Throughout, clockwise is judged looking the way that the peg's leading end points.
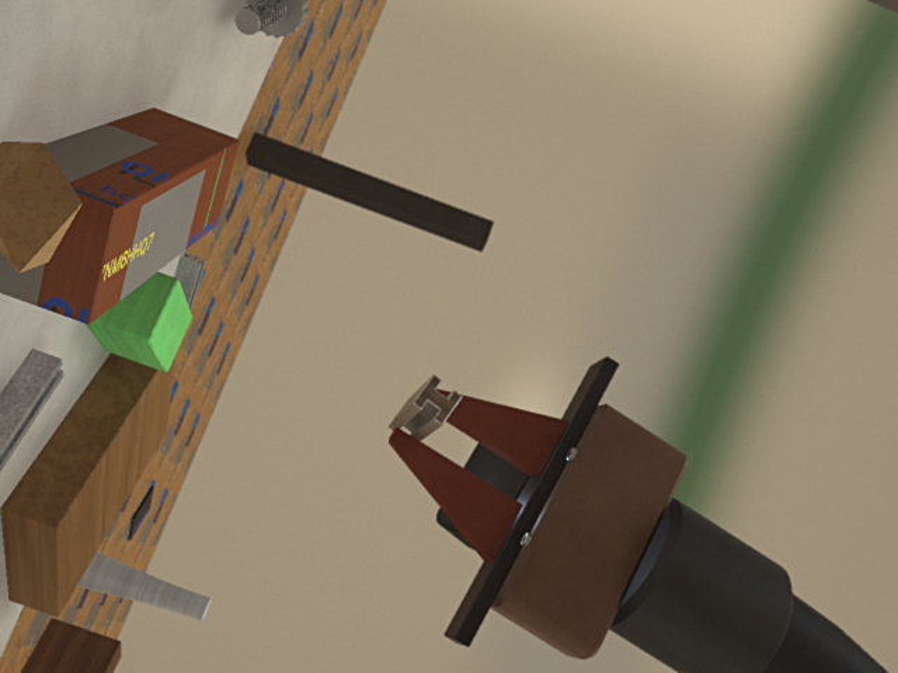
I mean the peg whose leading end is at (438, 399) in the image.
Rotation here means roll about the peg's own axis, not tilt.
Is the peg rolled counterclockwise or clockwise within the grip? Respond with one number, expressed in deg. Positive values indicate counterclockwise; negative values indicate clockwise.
+5

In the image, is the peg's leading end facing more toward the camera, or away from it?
Toward
